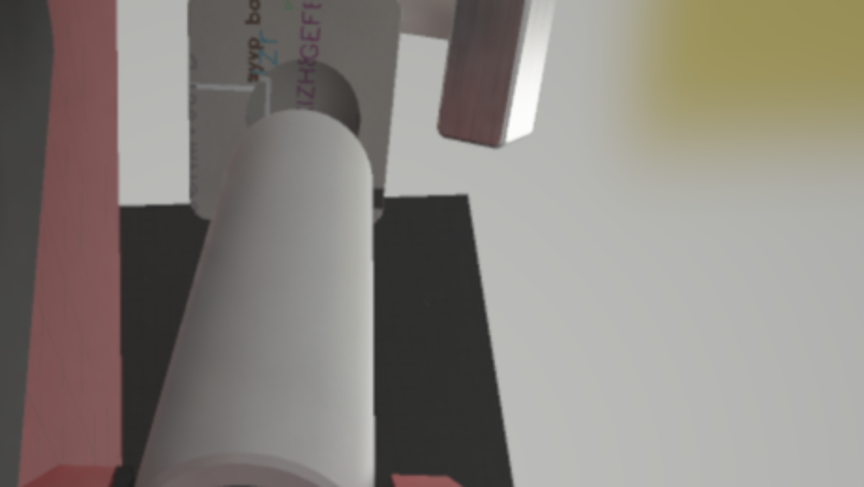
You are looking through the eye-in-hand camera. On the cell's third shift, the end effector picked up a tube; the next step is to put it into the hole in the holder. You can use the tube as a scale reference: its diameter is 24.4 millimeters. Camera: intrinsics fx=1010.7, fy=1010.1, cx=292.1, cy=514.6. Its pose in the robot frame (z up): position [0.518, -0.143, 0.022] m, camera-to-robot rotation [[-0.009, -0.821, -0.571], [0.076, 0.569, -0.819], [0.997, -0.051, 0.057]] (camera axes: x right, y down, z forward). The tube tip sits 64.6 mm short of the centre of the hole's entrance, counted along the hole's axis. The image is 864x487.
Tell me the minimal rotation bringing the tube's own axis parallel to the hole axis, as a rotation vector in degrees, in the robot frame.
[4, 0, -5]
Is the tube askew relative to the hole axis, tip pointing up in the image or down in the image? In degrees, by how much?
Up, 5°
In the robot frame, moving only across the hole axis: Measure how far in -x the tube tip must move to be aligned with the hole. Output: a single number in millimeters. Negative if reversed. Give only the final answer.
5.4
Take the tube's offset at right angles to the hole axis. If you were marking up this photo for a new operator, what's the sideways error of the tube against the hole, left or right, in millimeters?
Left, 2.3 mm
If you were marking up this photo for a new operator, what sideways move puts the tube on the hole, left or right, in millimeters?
Right, 2.3 mm
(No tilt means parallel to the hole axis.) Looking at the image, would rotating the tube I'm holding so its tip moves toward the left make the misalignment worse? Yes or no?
No
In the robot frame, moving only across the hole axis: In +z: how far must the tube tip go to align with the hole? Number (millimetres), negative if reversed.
2.2
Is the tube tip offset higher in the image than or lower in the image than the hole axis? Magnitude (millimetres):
Higher, 5.4 mm
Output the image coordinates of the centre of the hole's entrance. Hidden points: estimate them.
[302, 121]
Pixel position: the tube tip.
[298, 184]
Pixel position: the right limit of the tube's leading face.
[371, 186]
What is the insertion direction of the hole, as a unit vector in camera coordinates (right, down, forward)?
[-0.01, -0.57, 0.82]
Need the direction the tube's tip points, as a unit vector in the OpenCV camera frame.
[0.06, -0.64, 0.77]
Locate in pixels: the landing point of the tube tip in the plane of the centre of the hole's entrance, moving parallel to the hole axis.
[292, 95]
